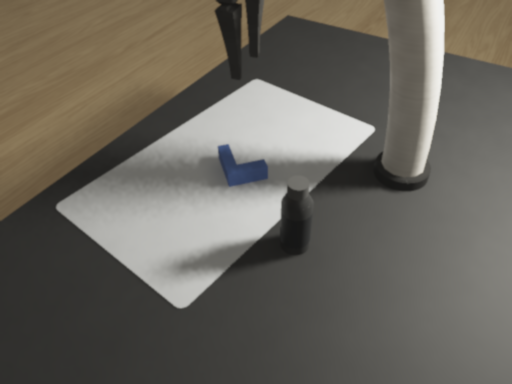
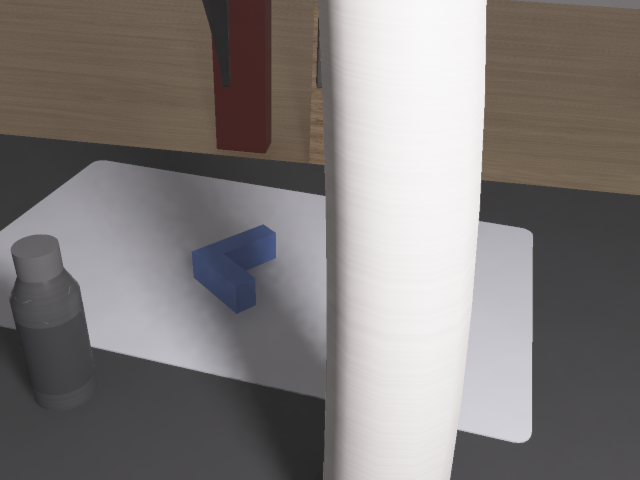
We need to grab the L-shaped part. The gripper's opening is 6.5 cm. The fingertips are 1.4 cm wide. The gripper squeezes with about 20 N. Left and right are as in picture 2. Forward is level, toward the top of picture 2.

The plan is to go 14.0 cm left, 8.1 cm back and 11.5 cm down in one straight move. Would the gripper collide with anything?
No.
